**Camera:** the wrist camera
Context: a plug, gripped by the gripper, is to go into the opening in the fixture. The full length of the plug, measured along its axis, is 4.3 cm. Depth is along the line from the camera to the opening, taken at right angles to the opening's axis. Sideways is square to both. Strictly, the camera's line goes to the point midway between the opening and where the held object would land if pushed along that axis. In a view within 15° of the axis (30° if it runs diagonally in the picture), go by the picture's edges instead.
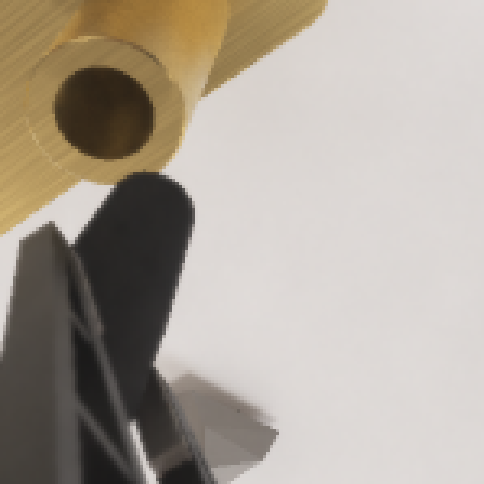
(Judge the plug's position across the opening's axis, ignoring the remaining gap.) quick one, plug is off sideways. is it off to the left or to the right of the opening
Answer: to the right
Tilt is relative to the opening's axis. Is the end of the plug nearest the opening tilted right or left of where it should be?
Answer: right
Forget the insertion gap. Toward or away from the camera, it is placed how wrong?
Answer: Too much toward the camera
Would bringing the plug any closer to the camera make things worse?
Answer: Yes
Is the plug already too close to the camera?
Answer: Yes
